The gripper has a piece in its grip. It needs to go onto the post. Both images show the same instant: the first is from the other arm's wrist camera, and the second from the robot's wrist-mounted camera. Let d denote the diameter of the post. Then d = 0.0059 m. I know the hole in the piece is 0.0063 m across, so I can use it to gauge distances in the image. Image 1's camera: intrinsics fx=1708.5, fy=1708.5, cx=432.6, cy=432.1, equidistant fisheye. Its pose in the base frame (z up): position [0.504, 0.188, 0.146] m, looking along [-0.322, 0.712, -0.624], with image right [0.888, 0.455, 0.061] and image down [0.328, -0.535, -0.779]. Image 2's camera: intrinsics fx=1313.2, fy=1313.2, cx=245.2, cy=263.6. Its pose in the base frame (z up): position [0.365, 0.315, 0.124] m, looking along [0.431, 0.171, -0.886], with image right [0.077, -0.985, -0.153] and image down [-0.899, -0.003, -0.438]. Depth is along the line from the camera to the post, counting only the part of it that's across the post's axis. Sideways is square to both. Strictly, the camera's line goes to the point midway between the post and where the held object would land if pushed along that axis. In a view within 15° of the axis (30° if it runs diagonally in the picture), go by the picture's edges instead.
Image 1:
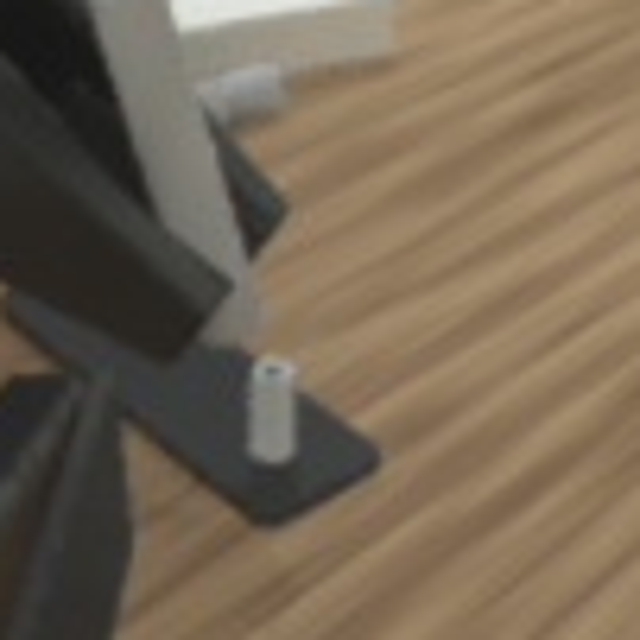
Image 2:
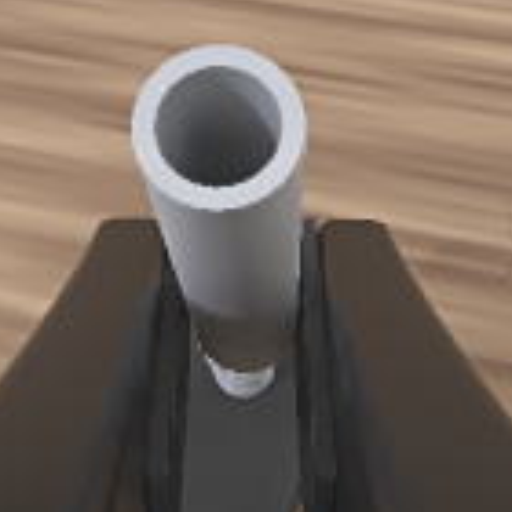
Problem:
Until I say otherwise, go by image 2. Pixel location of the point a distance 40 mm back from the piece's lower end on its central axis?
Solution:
(226, 180)
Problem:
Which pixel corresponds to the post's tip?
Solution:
(222, 317)
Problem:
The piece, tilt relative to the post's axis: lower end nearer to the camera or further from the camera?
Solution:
further
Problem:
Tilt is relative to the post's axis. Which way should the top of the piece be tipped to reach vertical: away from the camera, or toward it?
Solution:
away
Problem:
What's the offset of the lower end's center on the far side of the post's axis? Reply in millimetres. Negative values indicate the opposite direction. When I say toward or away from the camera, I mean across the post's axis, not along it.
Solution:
-5.1
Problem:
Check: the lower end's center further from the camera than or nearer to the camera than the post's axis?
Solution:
nearer
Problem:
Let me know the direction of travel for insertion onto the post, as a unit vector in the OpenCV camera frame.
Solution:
[0.15, 0.44, 0.89]
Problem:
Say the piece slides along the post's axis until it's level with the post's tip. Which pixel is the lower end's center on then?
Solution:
(259, 357)
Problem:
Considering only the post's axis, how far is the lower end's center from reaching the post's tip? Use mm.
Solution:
7.5 mm
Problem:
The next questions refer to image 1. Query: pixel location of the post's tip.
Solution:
(272, 369)
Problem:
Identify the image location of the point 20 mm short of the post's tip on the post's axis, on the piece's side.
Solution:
(273, 237)
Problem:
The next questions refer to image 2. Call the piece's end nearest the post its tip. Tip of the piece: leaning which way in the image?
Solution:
Left
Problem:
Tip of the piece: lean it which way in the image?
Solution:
Right
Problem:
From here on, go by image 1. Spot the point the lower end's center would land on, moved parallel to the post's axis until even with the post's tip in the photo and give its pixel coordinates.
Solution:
(231, 374)
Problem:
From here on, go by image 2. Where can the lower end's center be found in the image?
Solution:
(246, 324)
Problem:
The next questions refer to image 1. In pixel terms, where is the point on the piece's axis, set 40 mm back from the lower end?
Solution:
(143, 46)
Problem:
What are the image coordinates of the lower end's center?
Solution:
(231, 326)
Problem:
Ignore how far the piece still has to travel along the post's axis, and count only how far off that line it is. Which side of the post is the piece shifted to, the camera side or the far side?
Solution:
The camera side, 1.0 mm.
